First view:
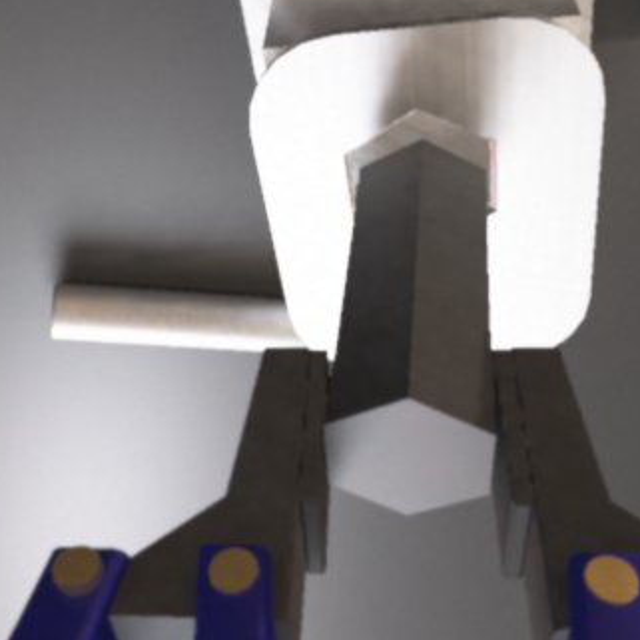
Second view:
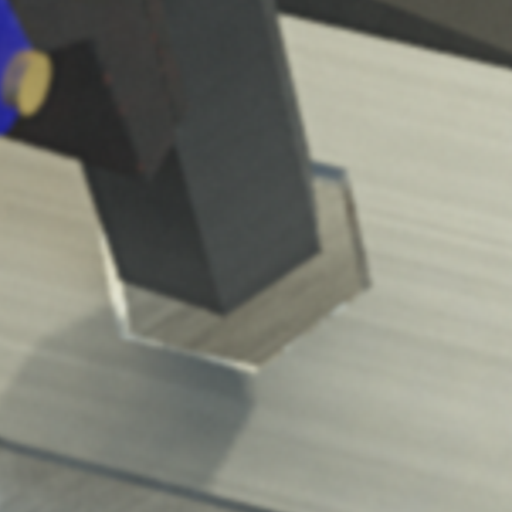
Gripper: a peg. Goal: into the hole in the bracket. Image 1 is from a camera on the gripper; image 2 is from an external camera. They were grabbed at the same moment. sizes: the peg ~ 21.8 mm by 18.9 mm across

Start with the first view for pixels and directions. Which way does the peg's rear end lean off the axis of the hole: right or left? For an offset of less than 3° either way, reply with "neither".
Left
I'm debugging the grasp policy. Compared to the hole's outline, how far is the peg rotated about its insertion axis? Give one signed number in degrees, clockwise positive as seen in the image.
4°
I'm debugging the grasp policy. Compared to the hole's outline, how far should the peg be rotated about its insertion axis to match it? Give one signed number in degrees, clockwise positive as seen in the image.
-4°
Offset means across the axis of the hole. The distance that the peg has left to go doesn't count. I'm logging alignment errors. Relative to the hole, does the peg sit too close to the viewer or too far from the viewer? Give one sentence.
It sits too close to the viewer.
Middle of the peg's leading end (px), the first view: (421, 197)
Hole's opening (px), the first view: (421, 183)
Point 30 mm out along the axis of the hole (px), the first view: (429, 314)
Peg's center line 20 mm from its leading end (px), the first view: (417, 285)
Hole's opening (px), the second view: (234, 251)
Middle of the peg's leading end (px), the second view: (215, 216)
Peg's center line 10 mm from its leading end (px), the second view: (199, 159)
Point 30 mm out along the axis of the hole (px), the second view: (192, 58)
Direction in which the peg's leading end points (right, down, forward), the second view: [0.04, 0.47, 0.88]
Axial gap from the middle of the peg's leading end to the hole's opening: 5.4 mm
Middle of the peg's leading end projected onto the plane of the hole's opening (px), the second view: (222, 249)
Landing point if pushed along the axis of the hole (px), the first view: (420, 177)
